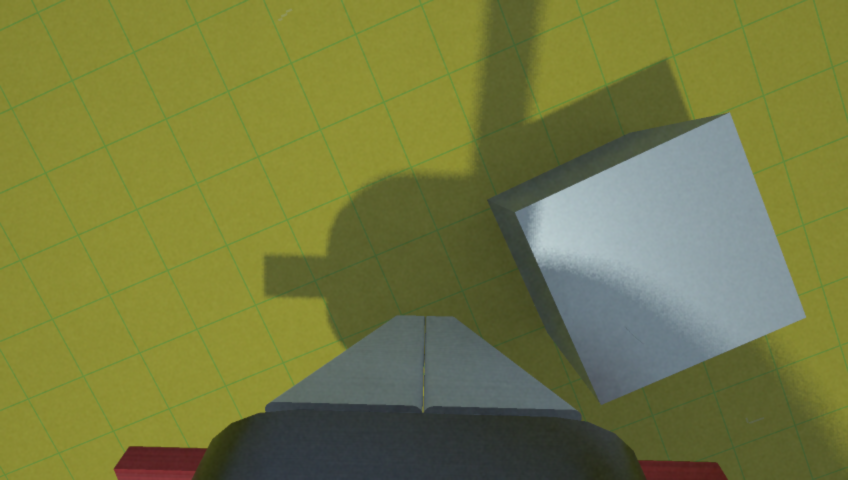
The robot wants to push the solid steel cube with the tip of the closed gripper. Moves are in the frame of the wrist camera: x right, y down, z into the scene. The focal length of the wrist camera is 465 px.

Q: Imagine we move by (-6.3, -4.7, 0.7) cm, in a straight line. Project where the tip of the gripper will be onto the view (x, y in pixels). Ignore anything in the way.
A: (218, 172)

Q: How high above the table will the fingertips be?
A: 0.7 cm

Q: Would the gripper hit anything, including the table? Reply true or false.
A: false
